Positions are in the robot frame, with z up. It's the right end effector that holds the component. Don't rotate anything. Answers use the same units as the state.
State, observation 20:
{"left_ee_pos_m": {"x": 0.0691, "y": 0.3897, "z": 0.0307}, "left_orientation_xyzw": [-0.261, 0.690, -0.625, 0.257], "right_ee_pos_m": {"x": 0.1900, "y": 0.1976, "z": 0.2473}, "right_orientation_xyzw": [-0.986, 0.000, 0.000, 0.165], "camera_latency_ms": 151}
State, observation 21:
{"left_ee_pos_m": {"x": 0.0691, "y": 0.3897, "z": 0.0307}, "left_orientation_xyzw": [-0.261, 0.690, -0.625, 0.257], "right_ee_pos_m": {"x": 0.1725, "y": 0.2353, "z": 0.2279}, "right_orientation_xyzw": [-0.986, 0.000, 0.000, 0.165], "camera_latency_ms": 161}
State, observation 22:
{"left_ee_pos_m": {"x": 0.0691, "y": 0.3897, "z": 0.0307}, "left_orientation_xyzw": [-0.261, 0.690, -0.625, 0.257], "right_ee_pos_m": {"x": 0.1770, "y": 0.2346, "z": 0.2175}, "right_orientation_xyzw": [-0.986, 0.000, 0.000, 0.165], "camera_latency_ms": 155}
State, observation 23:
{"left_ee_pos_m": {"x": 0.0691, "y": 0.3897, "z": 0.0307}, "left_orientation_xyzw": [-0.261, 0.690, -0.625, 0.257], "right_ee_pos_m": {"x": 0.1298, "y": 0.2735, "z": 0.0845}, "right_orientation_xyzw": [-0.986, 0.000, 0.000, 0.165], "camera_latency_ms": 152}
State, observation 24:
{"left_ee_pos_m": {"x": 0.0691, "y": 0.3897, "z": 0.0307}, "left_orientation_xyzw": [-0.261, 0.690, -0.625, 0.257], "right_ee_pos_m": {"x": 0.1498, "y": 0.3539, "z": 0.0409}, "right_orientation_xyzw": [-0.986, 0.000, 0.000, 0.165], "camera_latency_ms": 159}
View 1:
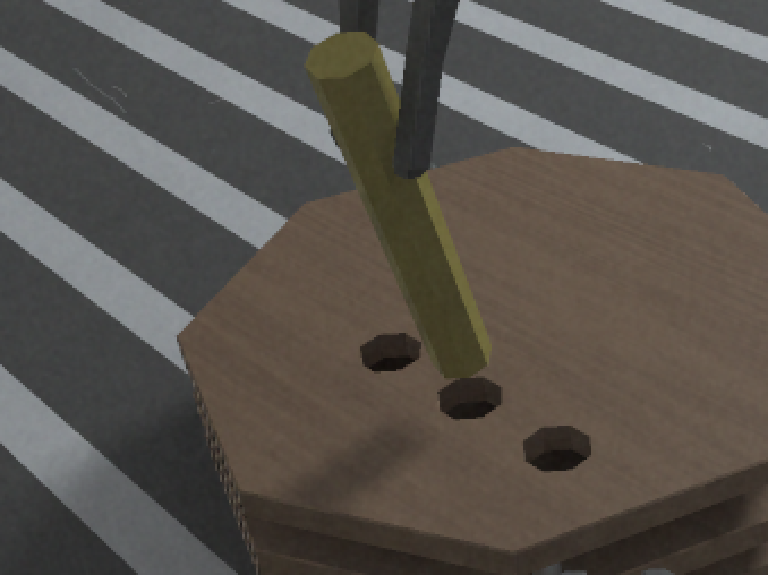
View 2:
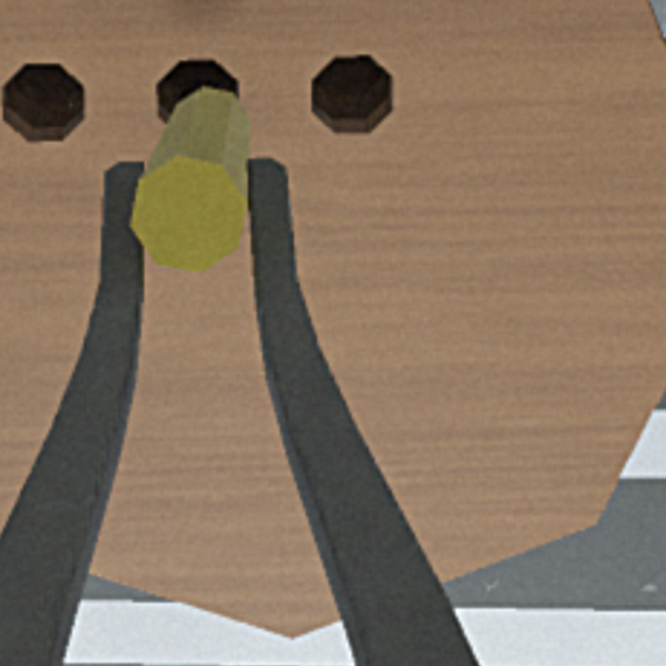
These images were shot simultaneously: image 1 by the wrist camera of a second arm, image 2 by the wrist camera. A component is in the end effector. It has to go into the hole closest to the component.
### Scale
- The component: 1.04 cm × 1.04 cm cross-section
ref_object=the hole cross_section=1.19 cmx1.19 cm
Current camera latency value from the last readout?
159 ms
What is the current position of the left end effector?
{"x": 0.0691, "y": 0.3897, "z": 0.0307}
